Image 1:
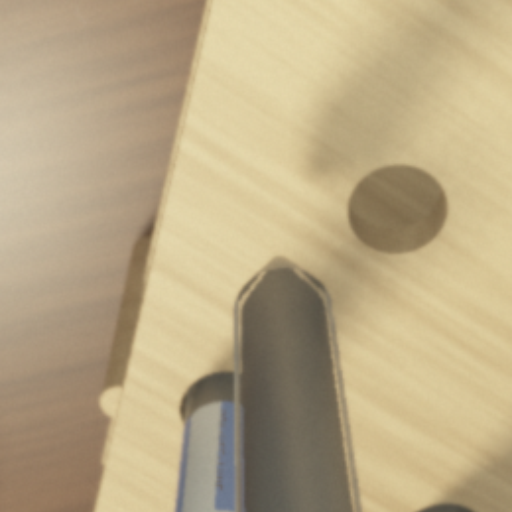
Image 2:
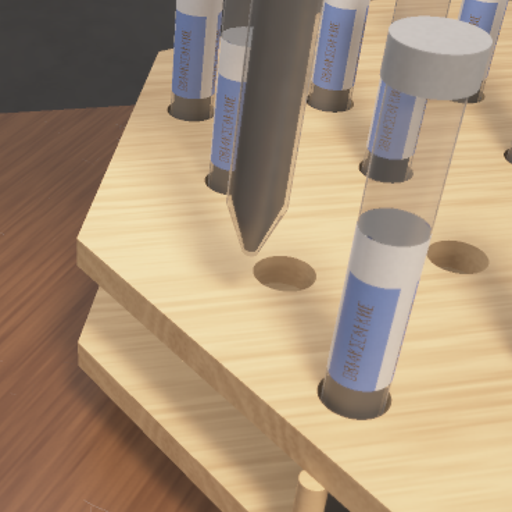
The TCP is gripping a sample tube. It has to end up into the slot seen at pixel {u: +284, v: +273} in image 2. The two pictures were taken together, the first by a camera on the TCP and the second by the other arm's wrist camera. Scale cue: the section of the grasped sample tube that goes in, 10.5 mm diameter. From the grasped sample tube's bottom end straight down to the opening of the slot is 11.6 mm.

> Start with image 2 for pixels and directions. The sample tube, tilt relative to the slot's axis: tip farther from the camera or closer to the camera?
Closer
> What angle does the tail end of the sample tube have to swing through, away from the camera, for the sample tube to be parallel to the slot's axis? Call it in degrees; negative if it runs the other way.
-2
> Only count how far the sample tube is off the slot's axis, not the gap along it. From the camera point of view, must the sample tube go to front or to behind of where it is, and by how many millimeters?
To behind, 12.6 mm
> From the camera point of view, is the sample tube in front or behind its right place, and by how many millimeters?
In front, 12.6 mm
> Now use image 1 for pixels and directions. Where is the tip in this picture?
(279, 265)
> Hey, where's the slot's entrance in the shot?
(397, 209)
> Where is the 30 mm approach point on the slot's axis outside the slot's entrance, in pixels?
(425, 353)
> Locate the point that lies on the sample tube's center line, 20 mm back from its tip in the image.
(287, 370)
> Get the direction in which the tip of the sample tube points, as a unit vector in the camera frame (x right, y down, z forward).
[-0.04, -0.37, 0.93]
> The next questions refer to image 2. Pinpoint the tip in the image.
(250, 252)
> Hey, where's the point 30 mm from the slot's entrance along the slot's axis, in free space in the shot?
(307, 126)
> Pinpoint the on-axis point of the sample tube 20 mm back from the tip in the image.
(265, 145)
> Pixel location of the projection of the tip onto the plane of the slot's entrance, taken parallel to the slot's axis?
(243, 306)
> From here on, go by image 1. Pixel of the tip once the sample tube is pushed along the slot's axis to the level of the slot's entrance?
(279, 216)
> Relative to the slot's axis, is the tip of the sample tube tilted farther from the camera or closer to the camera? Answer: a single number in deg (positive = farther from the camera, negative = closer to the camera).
0
